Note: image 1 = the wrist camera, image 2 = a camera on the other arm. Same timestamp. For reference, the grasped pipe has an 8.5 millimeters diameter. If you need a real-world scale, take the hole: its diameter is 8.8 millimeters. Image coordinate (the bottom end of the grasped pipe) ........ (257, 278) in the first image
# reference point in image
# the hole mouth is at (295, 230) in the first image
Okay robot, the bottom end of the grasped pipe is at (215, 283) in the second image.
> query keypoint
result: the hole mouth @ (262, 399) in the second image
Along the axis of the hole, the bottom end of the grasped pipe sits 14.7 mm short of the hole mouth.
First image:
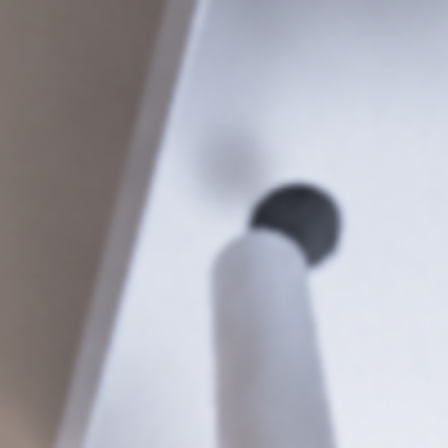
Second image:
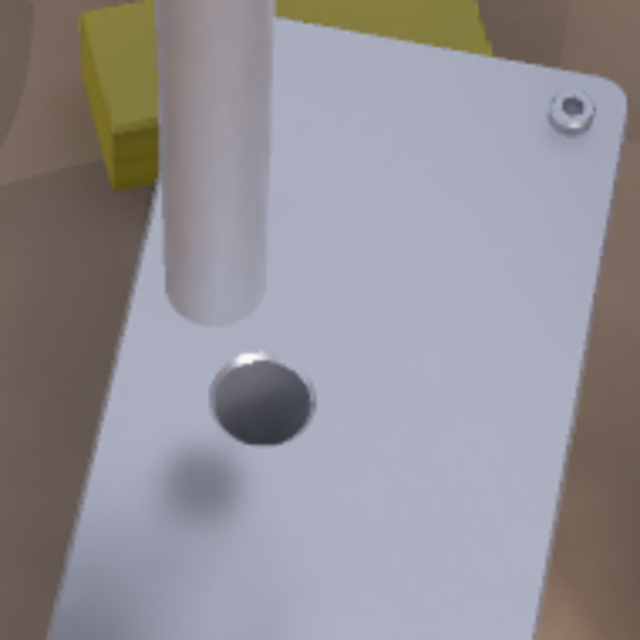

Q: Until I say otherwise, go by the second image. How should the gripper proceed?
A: Swing the grasped pipe's tail end 2° right, pivoting on its tip. Shift the grasped pipe 4.9 mm right. Then guide it straight in.
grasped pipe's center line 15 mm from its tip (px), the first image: (265, 349)
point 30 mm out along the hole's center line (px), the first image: (335, 363)
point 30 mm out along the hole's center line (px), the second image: (286, 163)
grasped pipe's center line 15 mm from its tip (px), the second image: (215, 155)
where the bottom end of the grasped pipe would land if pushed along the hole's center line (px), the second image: (208, 390)
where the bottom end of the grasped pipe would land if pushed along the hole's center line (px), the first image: (244, 219)
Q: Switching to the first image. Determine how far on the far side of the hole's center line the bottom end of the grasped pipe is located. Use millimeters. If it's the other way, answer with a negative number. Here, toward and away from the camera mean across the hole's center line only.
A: -2.4
